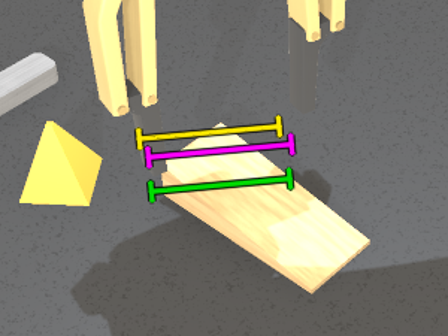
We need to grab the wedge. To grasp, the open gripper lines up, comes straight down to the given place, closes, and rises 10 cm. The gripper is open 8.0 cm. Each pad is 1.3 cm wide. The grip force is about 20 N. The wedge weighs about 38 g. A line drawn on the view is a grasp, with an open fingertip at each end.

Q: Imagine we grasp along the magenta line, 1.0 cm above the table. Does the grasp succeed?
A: No
